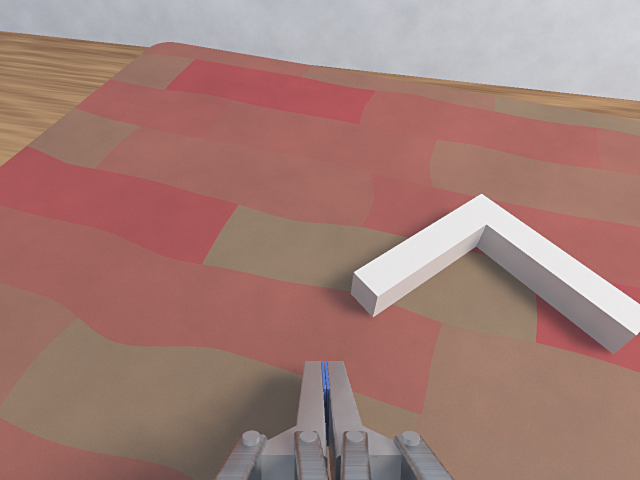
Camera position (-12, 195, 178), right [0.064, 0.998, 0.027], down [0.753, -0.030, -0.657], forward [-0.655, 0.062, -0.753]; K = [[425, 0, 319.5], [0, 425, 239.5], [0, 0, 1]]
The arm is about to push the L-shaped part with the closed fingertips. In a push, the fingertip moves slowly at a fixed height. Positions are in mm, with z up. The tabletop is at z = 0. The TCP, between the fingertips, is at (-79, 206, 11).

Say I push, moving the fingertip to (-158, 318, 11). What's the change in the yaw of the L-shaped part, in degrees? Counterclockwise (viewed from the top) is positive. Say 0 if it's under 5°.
0
